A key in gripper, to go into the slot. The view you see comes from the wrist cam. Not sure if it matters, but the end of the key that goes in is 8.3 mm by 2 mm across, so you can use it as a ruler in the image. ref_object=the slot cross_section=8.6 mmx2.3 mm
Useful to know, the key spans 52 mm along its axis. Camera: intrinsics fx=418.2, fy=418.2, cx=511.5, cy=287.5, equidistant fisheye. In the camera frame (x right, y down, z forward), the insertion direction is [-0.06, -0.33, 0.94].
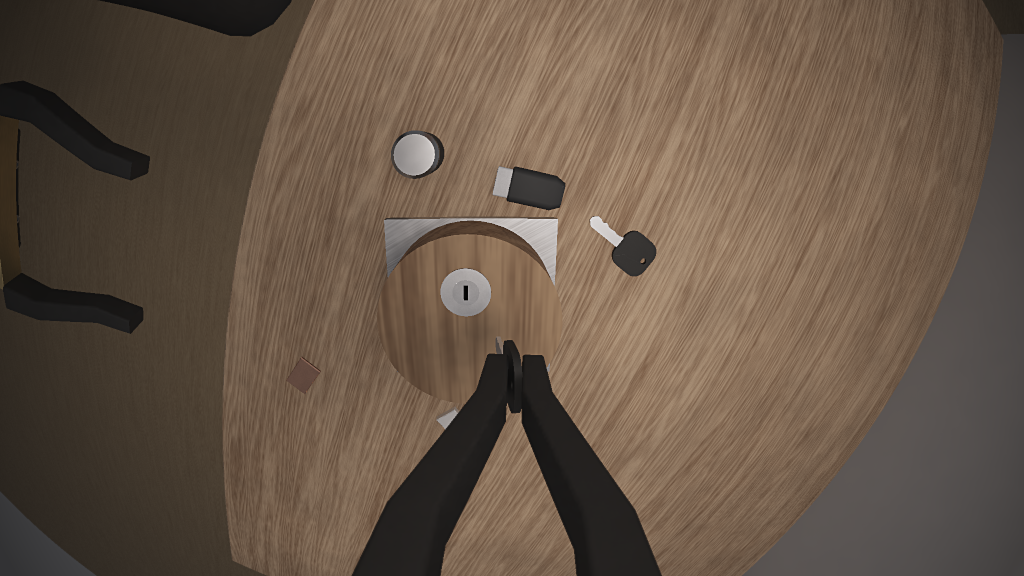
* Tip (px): [497, 341]
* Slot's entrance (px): [465, 292]
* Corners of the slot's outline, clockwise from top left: [463, 285], [467, 285], [468, 300], [463, 300]
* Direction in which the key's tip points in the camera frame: [-0.18, -0.24, 0.95]
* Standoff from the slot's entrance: 24 mm
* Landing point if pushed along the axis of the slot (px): [496, 322]
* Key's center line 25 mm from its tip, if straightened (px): [499, 367]
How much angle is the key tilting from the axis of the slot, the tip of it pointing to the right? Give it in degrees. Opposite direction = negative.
-7
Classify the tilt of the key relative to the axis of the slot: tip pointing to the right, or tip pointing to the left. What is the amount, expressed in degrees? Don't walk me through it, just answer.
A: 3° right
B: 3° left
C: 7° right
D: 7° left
D
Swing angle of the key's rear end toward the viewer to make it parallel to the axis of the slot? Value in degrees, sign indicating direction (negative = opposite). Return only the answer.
-5
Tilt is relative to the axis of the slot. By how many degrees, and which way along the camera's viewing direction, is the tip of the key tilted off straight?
5° away from the camera
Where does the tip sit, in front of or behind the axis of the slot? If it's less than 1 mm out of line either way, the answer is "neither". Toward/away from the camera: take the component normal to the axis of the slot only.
Behind
